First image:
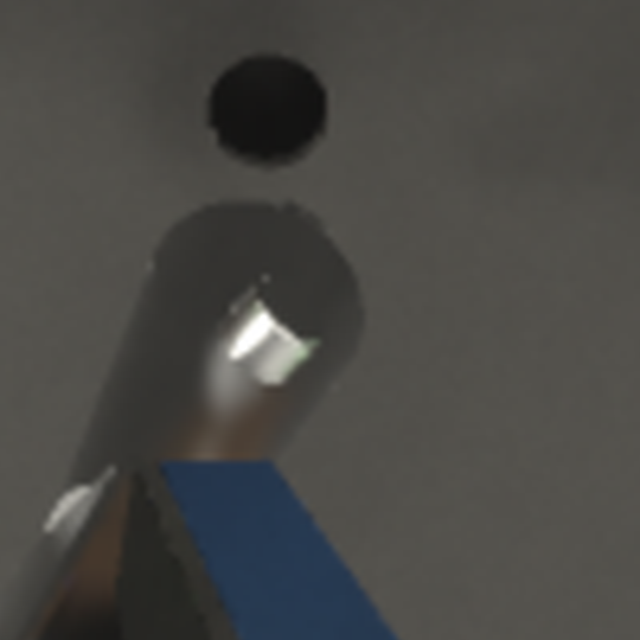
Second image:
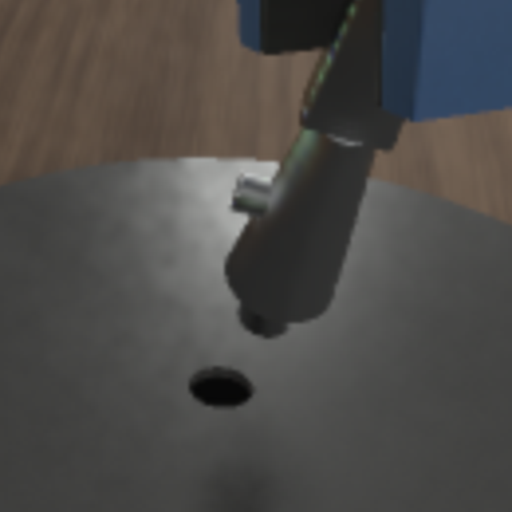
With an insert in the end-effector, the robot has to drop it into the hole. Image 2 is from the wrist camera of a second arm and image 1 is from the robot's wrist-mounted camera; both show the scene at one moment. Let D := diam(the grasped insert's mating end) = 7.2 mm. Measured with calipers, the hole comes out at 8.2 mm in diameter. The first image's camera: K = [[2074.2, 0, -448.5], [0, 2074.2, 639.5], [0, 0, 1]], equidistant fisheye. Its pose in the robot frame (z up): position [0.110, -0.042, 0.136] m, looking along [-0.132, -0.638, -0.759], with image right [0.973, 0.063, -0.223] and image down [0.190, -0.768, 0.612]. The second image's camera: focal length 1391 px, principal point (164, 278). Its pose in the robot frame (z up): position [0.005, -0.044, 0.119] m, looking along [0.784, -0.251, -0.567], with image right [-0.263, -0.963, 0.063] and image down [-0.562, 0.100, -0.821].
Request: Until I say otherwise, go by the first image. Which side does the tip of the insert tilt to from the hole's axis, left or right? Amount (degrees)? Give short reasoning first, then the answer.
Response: Tip at (283, 250)
30 mm back along its center line: (144, 504)
If it were straight, that would be at (324, 522)
The difference has a component of 175.7 px left
At about 19.34 px/mm, that's 175.7 / 19.34 = 9.1 mm
Its back end leans asin(9.1 / 30) = 18° that way, so its tip points right
So: right, 18 degrees

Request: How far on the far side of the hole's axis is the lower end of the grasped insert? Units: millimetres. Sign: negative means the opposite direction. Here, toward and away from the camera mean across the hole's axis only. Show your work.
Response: The first image: tip at (283, 250), hole at (268, 112)
The second image: tip at (263, 315), hole at (221, 387)
Let g be the gap along the axis, d the offset away from the first image's camera, and s the offset to the right in the first image
s ≈ -0.6 mm
In the first image it looks 8.6 mm out along the axis: 0.4 g + 0.92 d = 8.6
In the second image it looks 9.3 mm out along the axis: 0.78 g + 0.44 d + 0.45 s = 9.3
Solving: g = 9.3 mm, d = 5.3 mm
So: 5.3
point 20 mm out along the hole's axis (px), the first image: (293, 251)
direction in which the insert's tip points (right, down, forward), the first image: [0.51, -0.58, 0.64]
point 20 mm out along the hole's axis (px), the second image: (235, 254)
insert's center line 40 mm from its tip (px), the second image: (365, 79)
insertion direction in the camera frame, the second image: [-0.06, 0.82, 0.57]
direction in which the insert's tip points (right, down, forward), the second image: [-0.20, 0.62, 0.76]
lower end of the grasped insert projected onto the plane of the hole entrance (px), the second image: (256, 374)
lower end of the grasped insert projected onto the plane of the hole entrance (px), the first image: (272, 186)
